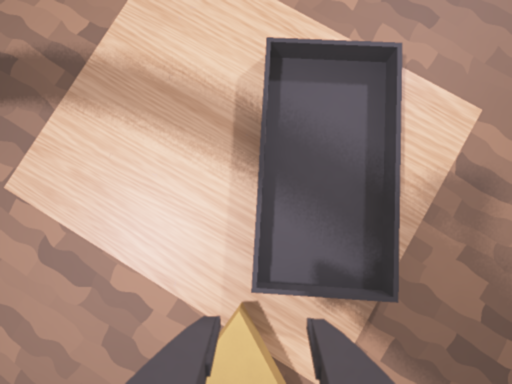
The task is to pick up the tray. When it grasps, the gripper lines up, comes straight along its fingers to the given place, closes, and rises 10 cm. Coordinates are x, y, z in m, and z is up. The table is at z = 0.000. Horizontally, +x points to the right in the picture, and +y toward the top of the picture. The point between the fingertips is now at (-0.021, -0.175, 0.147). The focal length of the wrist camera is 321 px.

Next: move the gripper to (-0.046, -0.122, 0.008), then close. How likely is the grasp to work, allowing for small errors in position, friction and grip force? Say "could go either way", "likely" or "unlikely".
unlikely
